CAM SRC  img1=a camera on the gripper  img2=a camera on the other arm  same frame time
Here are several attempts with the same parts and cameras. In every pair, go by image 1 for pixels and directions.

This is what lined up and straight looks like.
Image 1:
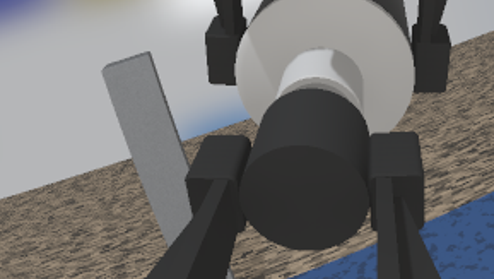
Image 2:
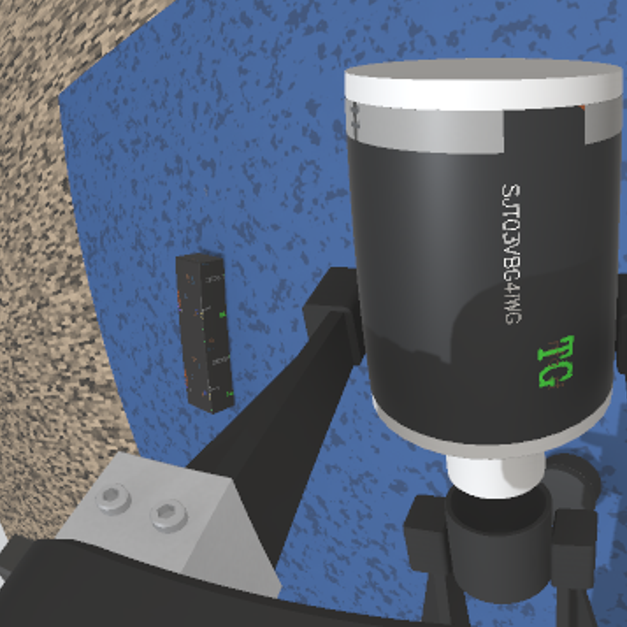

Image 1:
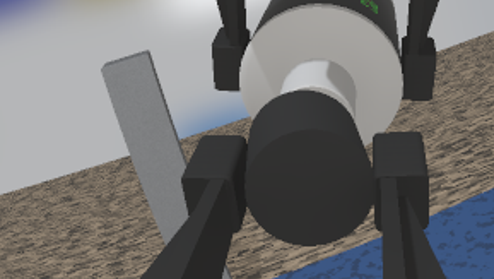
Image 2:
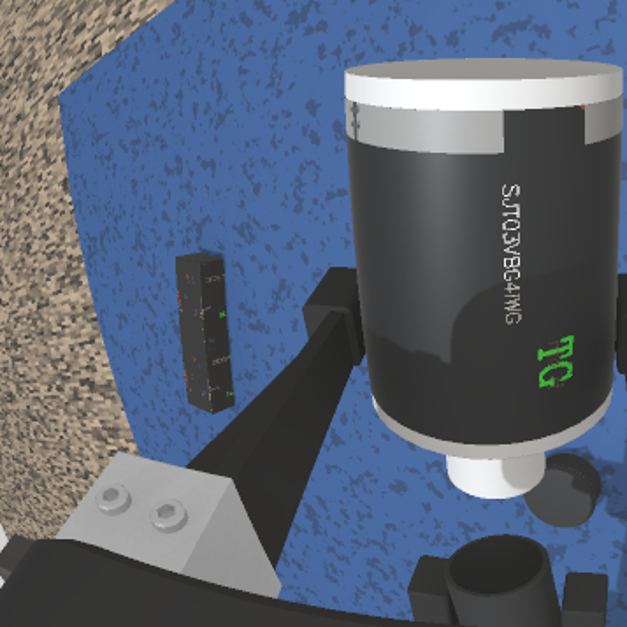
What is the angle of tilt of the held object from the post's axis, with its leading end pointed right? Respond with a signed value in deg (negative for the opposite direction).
-7
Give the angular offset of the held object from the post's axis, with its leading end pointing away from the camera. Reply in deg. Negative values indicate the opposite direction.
10
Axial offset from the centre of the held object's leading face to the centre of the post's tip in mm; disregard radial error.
22.7 mm

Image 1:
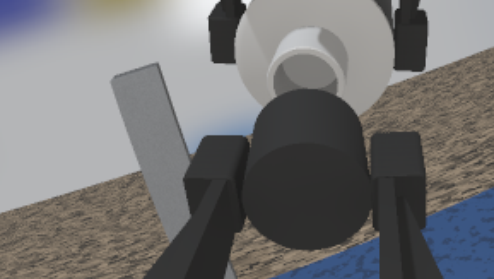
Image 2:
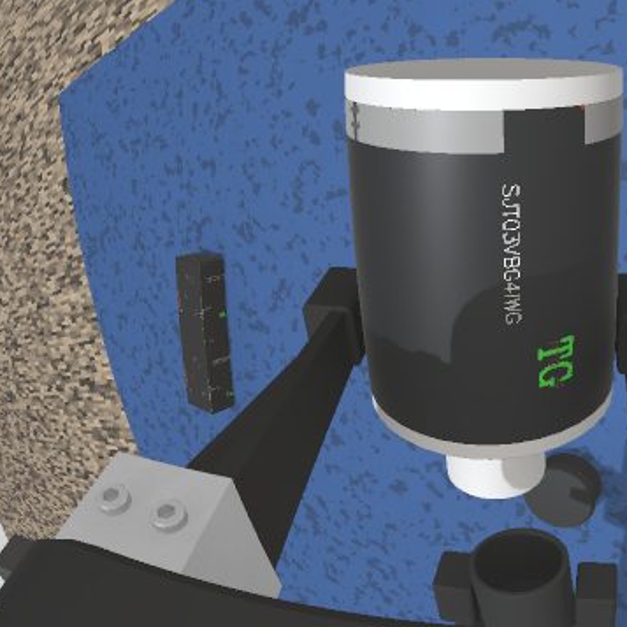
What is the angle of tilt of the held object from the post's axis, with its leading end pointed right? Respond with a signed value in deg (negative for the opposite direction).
-5
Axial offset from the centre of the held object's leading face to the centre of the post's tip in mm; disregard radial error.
28.9 mm

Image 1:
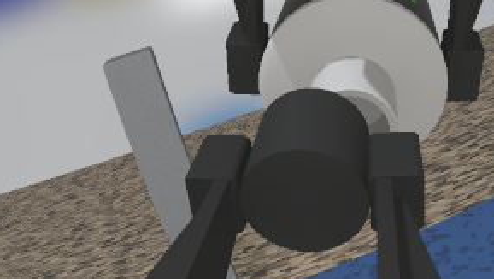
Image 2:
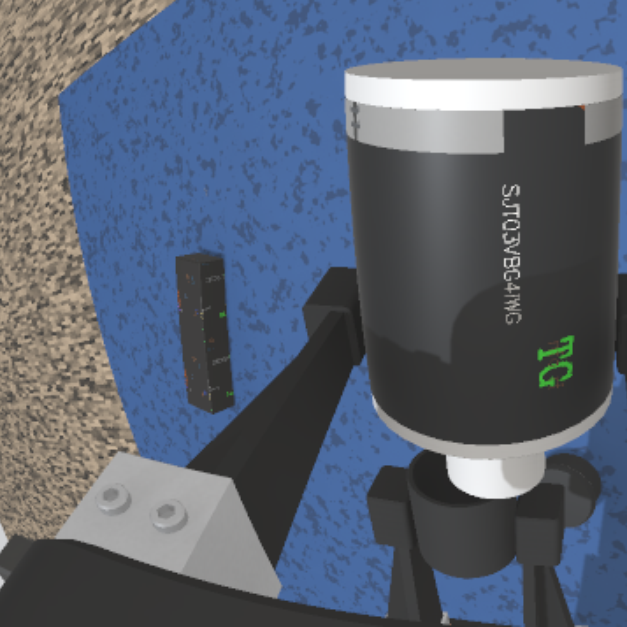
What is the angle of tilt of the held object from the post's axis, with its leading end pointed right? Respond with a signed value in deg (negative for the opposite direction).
0
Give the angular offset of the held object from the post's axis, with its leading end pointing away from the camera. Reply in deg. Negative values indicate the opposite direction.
-2
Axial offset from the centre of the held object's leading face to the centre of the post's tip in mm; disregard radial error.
1.9 mm
